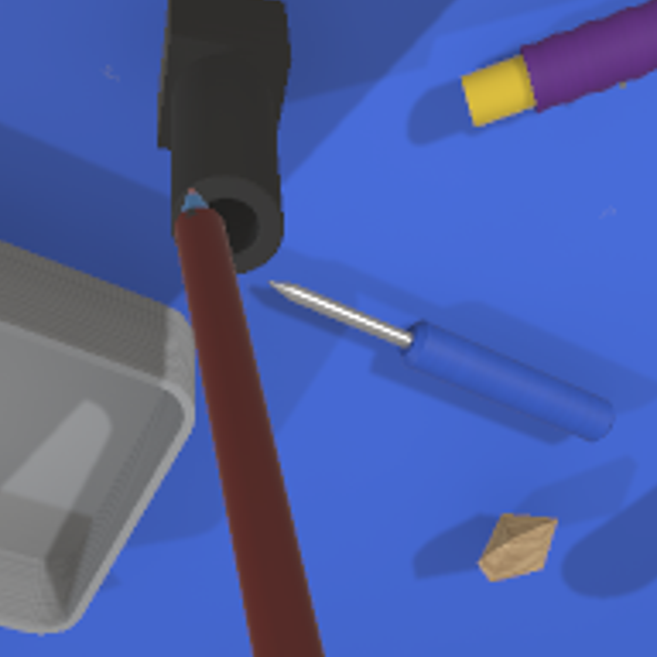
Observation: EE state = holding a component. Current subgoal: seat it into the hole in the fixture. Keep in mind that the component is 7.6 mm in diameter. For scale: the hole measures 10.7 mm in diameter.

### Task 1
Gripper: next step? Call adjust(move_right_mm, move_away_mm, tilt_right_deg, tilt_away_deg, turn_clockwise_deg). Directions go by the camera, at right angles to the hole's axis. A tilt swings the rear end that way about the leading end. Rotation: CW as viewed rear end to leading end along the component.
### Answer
adjust(5.7, 12.1, -6, 1, 0)
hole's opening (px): (227, 228)
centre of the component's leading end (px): (191, 190)
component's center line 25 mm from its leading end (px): (210, 282)
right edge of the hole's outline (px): (259, 229)
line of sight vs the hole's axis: 33 deg
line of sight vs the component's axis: 30 deg
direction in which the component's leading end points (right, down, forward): [-0.22, -0.75, 0.62]
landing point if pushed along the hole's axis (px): (191, 161)
